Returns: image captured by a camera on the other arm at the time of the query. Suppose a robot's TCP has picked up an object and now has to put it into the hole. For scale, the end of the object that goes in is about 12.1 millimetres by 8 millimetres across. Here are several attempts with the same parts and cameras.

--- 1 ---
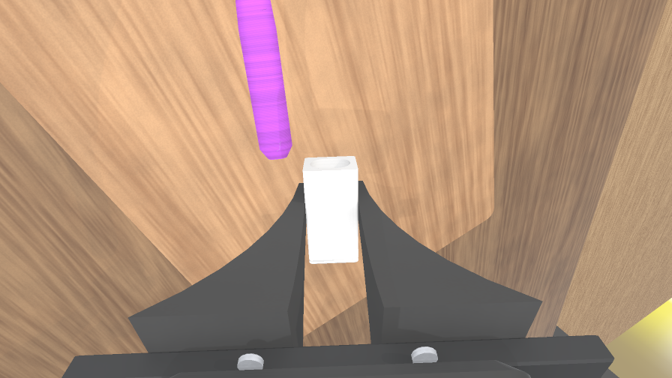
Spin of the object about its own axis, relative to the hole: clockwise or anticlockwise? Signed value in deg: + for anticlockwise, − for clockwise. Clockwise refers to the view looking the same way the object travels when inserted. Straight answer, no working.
2
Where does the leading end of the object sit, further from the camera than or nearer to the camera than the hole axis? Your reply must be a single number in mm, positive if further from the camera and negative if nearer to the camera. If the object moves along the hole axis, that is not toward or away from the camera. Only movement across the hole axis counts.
9.1
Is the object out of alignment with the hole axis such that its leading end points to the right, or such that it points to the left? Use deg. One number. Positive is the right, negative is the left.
3
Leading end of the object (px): (277, 157)
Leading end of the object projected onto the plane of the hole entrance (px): (277, 158)

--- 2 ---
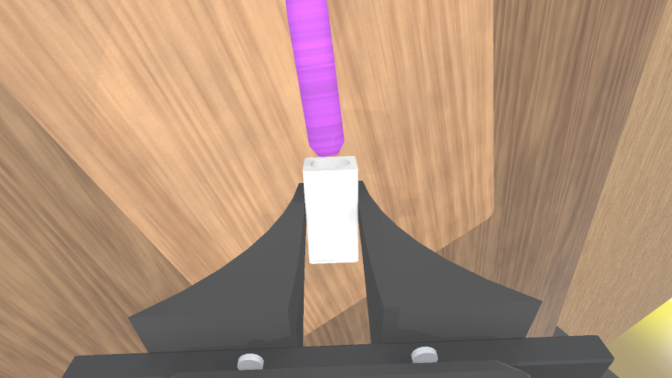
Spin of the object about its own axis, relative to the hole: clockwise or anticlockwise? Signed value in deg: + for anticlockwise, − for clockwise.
0
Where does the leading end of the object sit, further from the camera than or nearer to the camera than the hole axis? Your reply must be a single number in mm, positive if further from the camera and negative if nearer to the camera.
-2.6
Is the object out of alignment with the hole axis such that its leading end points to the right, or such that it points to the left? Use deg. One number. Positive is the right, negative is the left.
6
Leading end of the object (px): (328, 154)
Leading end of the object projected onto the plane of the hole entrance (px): (328, 165)

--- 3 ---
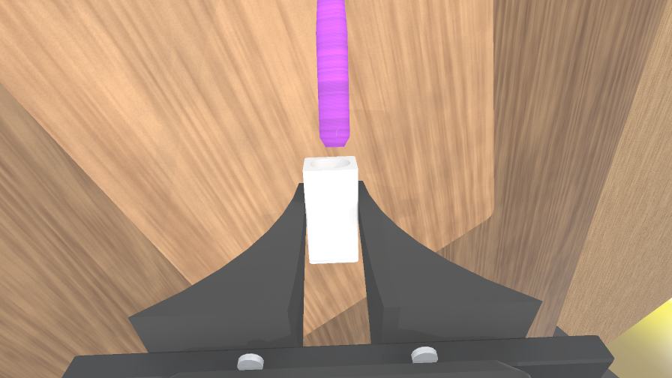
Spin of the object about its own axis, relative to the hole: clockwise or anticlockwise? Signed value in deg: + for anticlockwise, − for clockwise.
-17
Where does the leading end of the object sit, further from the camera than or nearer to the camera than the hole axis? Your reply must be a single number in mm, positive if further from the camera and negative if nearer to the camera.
15.7
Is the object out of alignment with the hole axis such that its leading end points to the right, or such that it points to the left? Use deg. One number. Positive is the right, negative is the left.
0
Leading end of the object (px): (334, 147)
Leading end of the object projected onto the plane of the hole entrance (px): (335, 150)

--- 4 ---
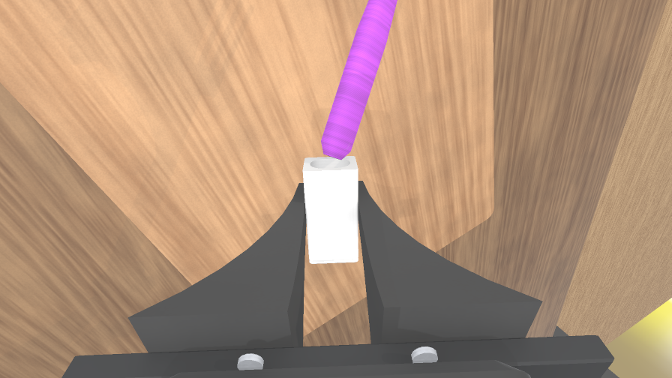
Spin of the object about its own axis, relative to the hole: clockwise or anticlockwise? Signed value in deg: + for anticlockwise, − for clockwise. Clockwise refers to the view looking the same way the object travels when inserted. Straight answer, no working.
37
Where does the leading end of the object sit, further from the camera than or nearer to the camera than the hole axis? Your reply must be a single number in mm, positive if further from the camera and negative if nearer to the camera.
0.1
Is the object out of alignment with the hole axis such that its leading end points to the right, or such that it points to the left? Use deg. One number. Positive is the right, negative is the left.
-20
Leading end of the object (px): (332, 157)
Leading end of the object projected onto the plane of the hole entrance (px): (332, 163)

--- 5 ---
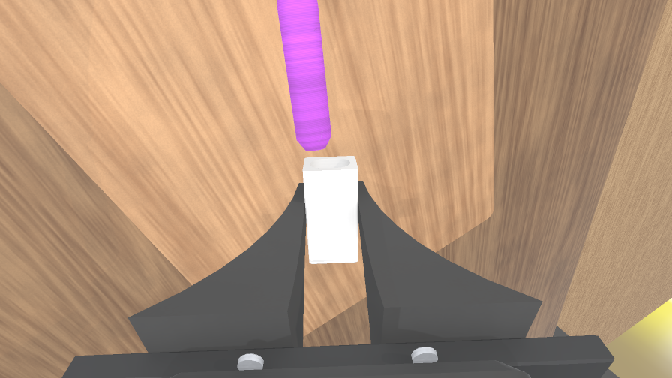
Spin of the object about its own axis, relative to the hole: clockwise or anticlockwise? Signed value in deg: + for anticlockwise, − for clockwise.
13
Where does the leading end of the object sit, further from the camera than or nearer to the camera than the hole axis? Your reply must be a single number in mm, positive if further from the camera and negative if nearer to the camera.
-0.6
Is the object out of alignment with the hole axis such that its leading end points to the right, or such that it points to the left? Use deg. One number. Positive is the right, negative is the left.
4
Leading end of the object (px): (315, 148)
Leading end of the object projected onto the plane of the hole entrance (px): (316, 164)

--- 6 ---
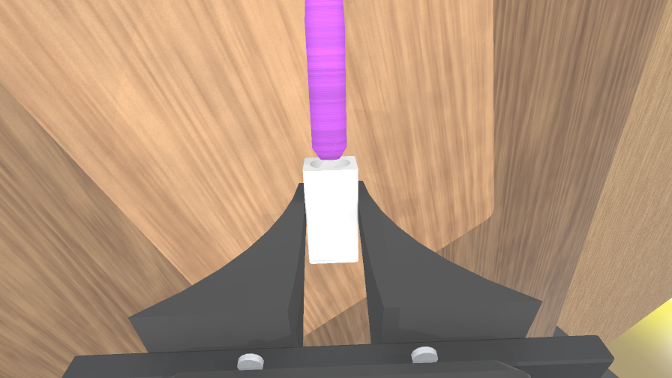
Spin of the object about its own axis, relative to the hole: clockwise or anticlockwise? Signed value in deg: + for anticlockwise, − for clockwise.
0
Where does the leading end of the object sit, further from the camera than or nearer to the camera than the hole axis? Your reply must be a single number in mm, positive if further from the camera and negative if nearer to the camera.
0.0
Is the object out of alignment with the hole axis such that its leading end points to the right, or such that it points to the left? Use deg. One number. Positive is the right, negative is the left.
0
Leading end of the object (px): (329, 157)
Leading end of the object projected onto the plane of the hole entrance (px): (330, 163)

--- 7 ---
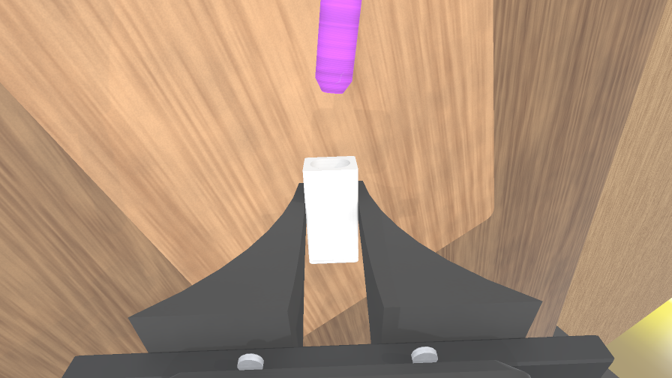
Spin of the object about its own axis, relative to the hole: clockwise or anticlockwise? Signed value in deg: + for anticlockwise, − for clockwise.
1
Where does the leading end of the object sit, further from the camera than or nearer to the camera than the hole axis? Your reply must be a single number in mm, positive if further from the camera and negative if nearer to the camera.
1.9
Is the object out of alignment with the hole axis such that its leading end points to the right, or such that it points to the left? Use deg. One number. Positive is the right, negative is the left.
-7
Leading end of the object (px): (332, 91)
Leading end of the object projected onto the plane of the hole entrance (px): (334, 161)

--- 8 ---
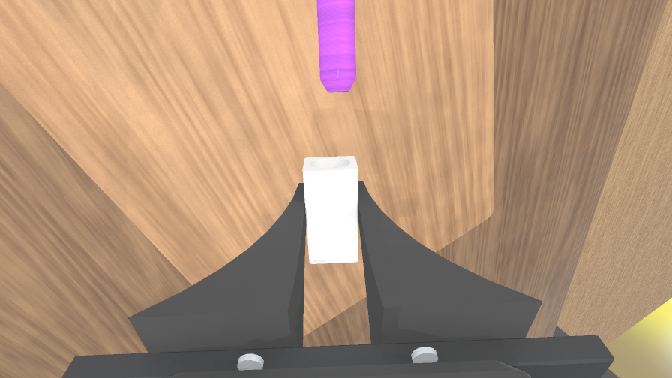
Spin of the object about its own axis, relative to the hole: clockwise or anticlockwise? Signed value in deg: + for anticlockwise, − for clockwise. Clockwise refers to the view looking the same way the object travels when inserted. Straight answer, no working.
-27
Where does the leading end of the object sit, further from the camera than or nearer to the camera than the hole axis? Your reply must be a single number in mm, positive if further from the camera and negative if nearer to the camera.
0.2
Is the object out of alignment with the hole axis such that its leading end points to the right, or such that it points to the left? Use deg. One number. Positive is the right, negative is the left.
0
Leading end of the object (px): (338, 91)
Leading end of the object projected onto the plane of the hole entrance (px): (340, 162)
